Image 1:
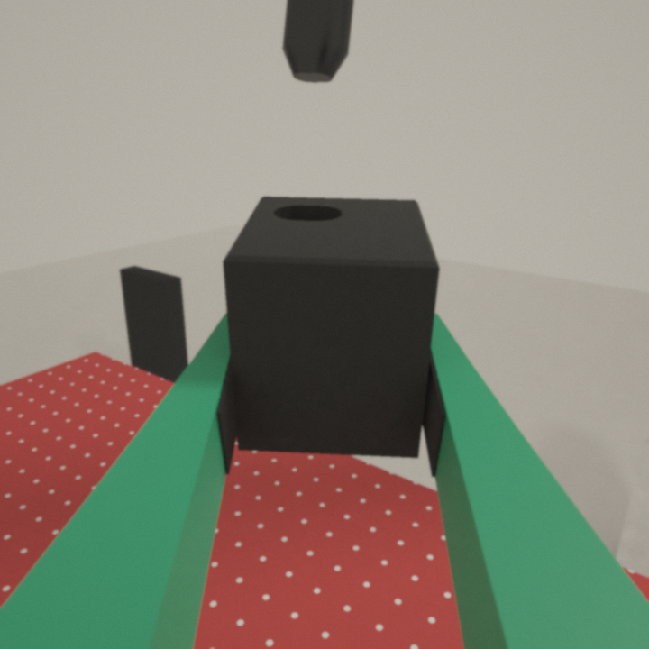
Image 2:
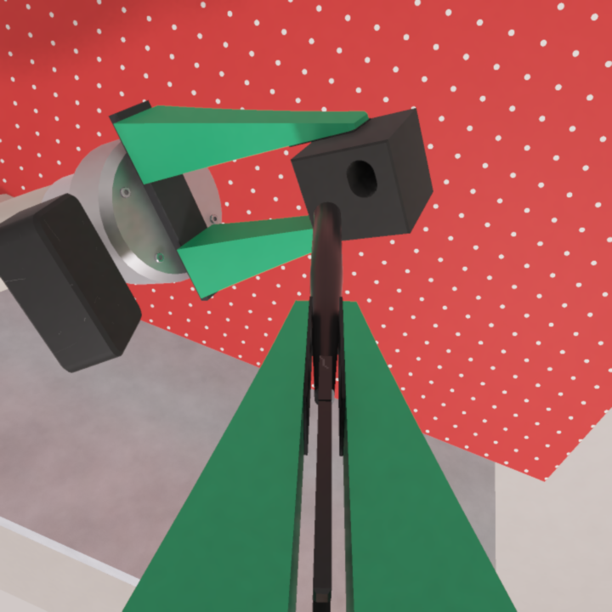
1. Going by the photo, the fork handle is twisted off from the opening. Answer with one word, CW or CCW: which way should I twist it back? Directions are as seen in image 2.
CCW
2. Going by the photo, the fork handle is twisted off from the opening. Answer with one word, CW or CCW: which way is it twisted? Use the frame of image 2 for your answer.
CW
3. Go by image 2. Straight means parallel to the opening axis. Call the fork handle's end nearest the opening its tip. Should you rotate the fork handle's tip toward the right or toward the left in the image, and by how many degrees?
Toward the right, 21°
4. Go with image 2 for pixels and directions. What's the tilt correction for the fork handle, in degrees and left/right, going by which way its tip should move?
21° right
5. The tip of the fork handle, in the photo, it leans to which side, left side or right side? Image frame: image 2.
left
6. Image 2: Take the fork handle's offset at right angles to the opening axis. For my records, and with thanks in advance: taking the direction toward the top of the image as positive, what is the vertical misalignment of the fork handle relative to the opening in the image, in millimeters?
-2.2 mm
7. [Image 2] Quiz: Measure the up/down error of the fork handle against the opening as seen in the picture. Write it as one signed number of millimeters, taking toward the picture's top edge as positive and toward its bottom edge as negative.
-2.2 mm
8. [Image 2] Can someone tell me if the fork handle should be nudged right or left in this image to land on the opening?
It should be nudged right.
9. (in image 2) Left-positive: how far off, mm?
2.9 mm
